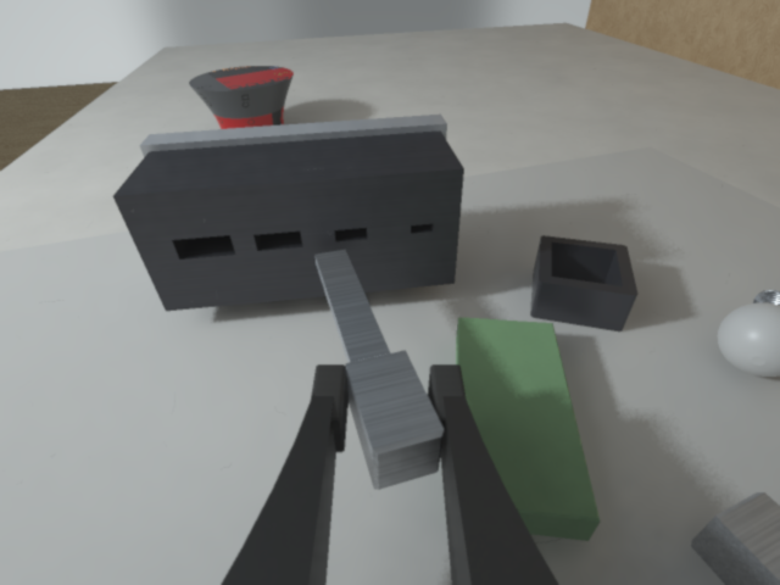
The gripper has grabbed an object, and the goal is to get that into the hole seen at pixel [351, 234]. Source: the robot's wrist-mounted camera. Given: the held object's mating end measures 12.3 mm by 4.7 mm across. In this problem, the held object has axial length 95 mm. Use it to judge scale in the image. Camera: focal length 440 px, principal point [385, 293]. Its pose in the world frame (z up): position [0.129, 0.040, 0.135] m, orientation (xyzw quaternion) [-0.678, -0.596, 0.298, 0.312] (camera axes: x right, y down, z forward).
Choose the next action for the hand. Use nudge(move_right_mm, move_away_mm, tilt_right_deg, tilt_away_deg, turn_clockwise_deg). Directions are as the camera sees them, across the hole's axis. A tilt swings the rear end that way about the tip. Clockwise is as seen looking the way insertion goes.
nudge(8.8, -6.3, -10, 1, -2)
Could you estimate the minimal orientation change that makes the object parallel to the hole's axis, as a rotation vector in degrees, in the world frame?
[0, 1, -11]
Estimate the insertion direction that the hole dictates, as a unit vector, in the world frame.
[-1.00, 0.00, 0.00]
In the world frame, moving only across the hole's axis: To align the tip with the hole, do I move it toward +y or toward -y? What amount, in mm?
9 mm +y
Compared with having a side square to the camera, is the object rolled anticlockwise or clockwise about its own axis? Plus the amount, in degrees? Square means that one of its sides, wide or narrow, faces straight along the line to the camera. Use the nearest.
13° clockwise
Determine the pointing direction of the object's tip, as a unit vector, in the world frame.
[-0.98, -0.18, -0.02]
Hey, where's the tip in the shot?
[330, 256]
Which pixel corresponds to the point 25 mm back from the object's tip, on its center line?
[344, 292]
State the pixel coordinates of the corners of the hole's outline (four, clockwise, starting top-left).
[334, 230], [366, 227], [367, 239], [335, 241]
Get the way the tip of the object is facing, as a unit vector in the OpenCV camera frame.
[-0.29, -0.58, 0.76]
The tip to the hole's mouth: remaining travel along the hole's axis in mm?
6 mm
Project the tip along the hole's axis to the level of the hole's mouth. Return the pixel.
[330, 249]
